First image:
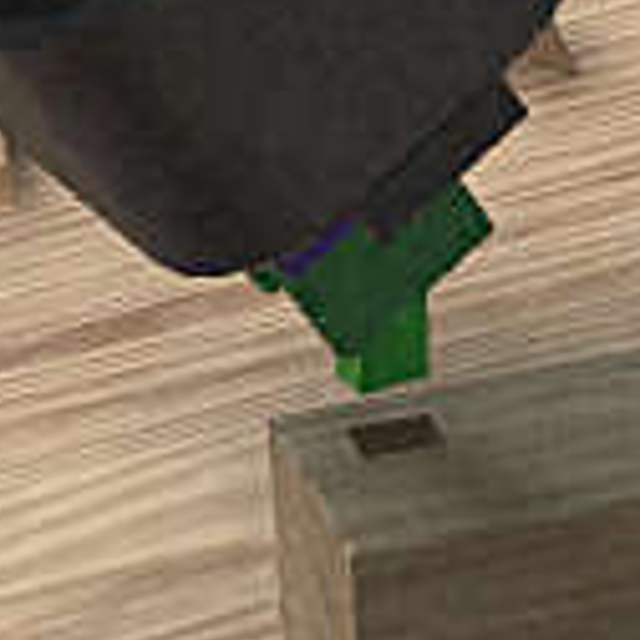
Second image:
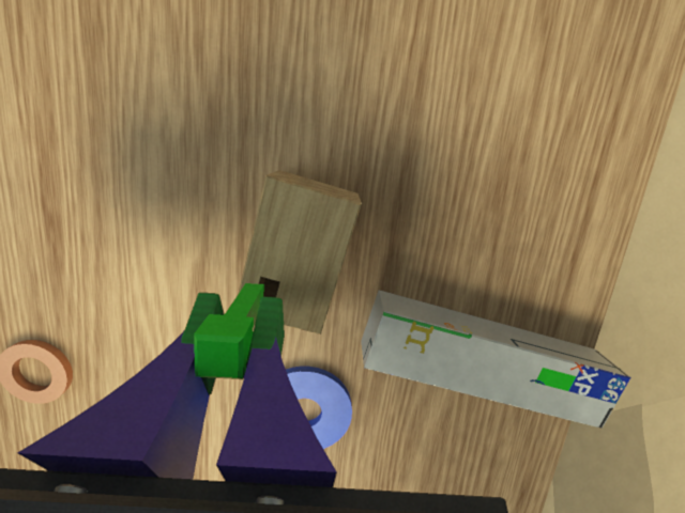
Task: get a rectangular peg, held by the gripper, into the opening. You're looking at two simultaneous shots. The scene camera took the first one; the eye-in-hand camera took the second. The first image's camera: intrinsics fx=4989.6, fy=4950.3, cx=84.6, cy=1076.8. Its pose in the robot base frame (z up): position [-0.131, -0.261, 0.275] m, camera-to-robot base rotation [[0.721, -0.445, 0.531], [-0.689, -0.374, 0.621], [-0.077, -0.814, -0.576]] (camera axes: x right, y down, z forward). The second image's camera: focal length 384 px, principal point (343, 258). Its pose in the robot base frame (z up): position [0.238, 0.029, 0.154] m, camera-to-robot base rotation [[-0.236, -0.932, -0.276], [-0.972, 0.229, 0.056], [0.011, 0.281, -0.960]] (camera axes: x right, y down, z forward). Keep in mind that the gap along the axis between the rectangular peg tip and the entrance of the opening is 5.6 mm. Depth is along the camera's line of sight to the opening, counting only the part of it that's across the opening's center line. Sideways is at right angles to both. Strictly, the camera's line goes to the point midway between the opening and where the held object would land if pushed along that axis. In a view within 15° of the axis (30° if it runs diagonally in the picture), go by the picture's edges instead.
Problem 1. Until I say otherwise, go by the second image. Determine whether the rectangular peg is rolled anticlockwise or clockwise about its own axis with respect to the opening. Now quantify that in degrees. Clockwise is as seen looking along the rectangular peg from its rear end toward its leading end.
12 deg anticlockwise
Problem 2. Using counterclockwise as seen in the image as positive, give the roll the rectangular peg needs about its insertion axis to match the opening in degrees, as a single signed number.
-12
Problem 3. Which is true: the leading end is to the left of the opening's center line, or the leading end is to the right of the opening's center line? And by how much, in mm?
3.1 mm left
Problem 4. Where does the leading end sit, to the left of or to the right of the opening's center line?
Left
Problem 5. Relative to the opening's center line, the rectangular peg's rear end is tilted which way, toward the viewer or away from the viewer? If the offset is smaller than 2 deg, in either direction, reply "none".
none
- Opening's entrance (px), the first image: (396, 435)
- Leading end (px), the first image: (382, 374)
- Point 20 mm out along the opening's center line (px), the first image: (388, 262)
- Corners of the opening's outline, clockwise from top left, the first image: (344, 428), (429, 413), (448, 442), (363, 458)
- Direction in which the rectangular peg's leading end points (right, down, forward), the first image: [0.08, 0.81, 0.58]
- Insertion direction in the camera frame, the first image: [0.08, 0.81, 0.58]
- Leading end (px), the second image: (254, 295)
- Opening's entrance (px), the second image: (267, 290)
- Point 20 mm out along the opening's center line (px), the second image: (255, 315)
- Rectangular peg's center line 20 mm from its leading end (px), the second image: (239, 321)
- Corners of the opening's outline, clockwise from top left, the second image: (260, 276), (280, 281), (274, 305), (254, 300)
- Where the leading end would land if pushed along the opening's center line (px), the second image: (257, 289)
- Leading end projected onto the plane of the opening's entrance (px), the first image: (385, 422)
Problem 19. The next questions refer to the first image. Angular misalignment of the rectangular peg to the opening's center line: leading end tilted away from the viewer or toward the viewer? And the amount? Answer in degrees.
0 deg
